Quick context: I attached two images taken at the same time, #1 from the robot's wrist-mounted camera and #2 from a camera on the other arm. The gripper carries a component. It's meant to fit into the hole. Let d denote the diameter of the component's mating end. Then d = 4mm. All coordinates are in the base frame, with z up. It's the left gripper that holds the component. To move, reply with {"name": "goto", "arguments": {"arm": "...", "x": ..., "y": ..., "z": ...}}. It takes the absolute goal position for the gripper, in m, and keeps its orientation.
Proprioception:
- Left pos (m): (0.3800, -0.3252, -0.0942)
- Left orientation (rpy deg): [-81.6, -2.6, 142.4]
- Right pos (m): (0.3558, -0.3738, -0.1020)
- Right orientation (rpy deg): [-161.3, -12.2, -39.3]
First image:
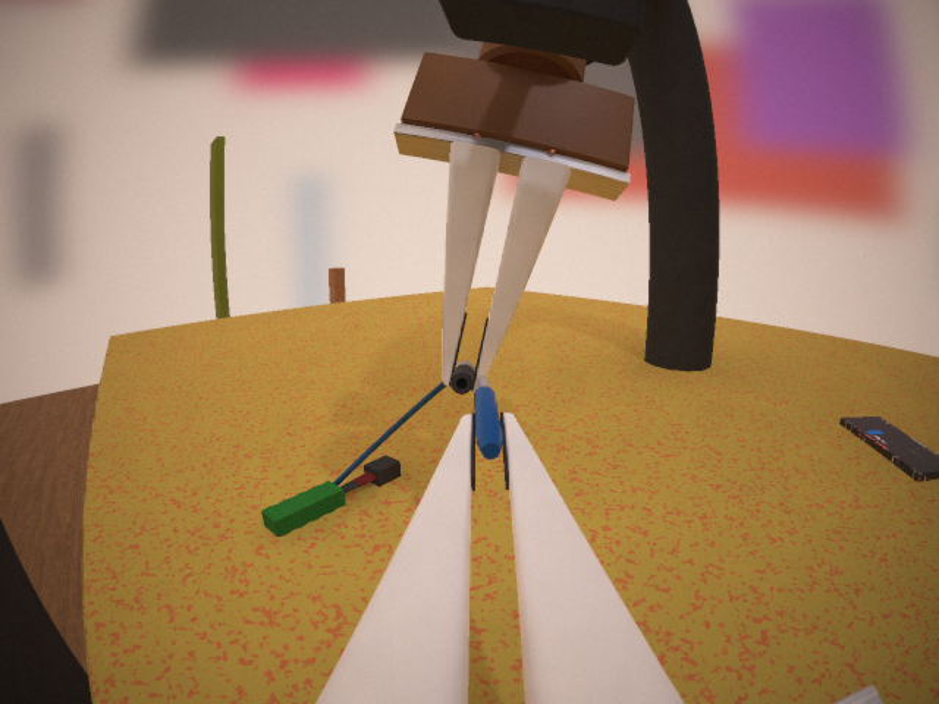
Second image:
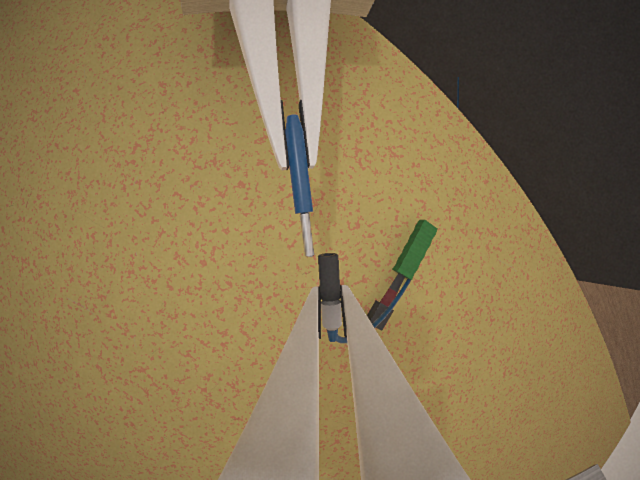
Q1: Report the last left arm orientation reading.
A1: [-81.6, -2.6, 142.4]

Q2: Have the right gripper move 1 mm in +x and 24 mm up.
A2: {"name": "goto", "arguments": {"arm": "right", "x": 0.3568, "y": -0.3738, "z": -0.0780}}
